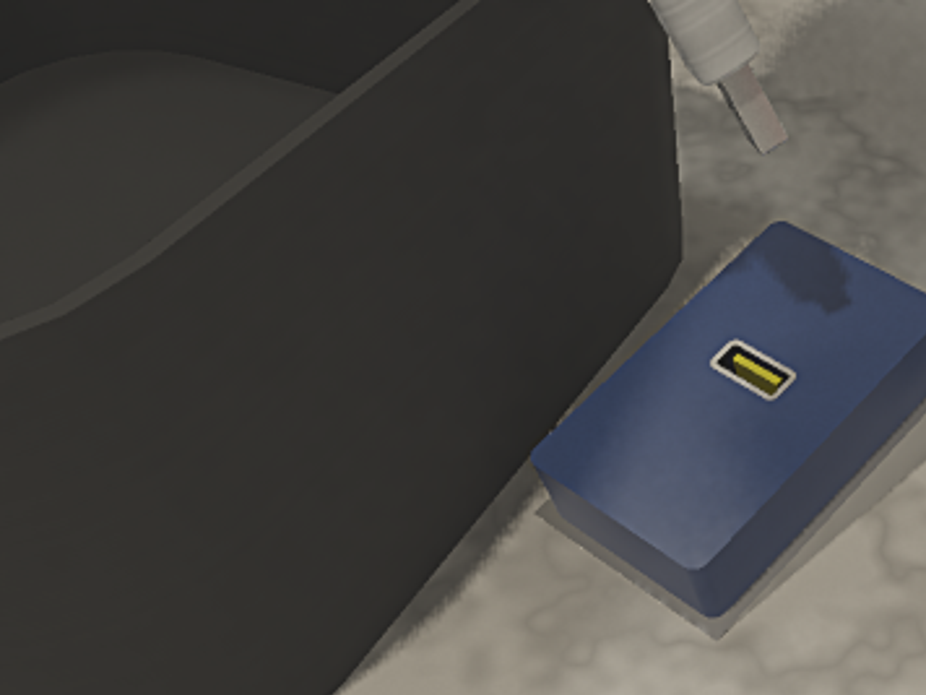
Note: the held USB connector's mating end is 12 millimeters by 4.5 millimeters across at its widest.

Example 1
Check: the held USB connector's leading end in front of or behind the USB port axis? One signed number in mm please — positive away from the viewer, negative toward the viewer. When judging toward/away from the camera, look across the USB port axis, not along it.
9.6

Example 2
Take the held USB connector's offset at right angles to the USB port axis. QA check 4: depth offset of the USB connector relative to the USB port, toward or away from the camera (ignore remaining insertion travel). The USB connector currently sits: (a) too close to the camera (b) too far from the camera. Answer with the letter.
b

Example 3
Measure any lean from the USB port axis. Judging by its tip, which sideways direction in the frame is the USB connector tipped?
Right

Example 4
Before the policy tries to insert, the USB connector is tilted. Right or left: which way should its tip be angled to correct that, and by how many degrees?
Left, 18 degrees

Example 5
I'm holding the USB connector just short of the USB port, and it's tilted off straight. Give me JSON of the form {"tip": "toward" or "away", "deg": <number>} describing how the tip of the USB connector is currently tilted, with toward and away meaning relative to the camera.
{"tip": "toward", "deg": 23}

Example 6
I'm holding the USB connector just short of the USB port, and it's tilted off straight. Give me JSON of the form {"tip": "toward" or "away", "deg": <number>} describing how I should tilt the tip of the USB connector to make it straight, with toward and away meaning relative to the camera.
{"tip": "away", "deg": 23}

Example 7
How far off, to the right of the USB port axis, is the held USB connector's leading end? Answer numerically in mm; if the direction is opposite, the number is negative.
9.7

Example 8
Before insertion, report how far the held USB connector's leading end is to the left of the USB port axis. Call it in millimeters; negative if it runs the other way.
-9.7

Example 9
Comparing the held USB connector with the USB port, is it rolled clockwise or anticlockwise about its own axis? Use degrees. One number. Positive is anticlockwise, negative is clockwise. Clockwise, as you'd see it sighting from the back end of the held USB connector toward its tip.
-29

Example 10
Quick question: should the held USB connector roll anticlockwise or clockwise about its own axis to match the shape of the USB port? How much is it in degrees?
29° anticlockwise
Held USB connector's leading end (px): (767, 138)
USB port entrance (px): (752, 369)
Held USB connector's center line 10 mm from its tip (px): (732, 74)
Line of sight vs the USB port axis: 42°
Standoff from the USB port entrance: 36.2 mm
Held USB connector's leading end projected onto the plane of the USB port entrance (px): (800, 314)
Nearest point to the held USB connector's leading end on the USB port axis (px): (710, 198)
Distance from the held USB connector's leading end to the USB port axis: 13.6 mm
